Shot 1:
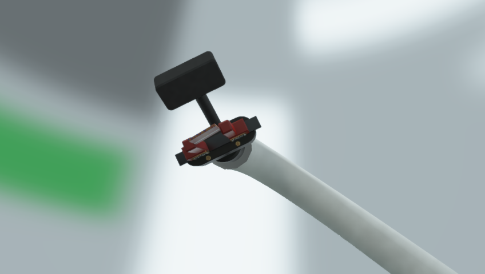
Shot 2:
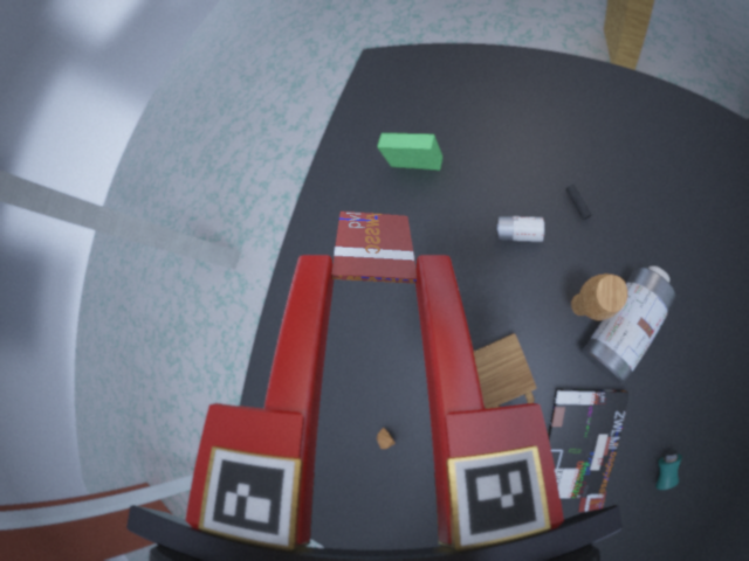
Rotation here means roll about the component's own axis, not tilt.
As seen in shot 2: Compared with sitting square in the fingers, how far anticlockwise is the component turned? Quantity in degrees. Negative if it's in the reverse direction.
-5
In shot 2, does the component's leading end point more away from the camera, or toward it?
away
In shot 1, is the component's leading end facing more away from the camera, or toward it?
toward
